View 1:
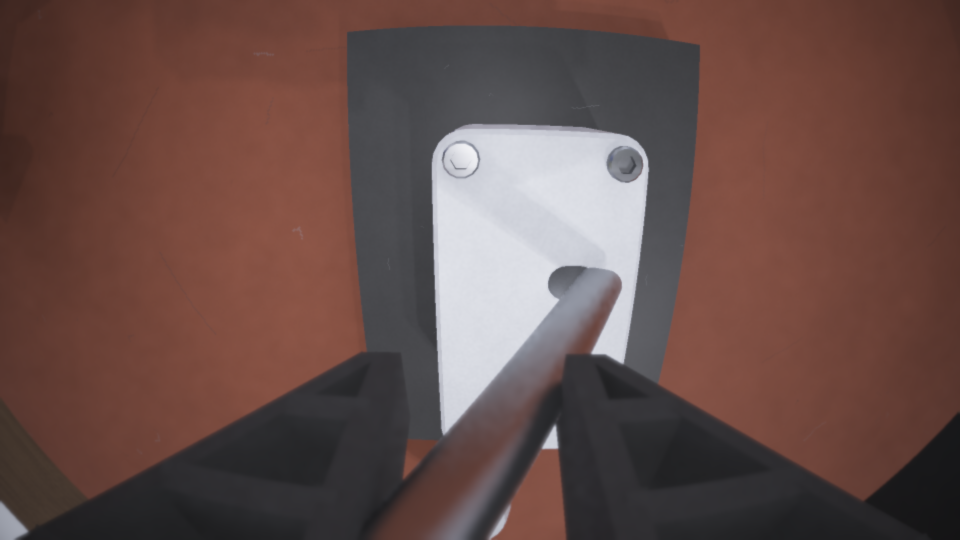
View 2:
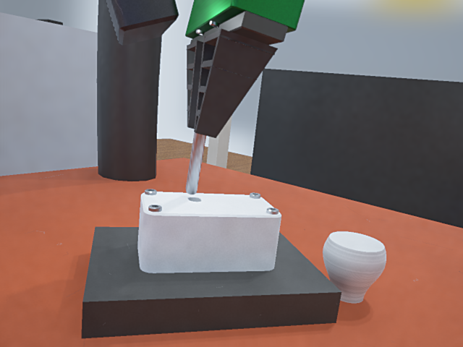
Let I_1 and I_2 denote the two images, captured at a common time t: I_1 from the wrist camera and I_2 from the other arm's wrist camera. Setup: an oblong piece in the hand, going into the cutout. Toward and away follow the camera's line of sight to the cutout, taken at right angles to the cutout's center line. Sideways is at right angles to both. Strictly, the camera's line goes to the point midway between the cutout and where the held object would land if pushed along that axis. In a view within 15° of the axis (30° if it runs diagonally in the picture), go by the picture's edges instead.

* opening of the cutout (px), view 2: (194, 199)
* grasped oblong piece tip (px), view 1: (599, 283)
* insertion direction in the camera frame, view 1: [0.01, -0.35, 0.94]
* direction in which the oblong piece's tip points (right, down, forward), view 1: [0.44, -0.29, 0.85]
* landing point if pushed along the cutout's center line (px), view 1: (594, 275)
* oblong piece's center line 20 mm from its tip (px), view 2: (195, 162)
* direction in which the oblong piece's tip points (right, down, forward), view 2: [-0.19, 0.78, 0.59]
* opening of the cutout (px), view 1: (572, 283)
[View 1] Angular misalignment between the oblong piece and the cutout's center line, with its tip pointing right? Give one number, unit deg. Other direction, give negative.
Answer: 20
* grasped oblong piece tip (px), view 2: (191, 189)
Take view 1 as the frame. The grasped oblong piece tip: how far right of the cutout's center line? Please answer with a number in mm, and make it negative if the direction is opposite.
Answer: 4.7
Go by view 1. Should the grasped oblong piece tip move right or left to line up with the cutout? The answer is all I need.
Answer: left
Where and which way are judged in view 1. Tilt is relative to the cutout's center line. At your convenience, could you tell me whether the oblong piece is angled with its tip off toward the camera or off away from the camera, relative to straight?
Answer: Away
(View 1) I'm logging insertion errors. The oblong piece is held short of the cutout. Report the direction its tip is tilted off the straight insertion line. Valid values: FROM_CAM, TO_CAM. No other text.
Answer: FROM_CAM
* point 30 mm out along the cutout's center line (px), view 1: (609, 364)
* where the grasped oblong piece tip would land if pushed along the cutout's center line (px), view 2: (190, 196)
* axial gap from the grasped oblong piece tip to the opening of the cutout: 4.2 mm
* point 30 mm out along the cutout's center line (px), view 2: (199, 147)
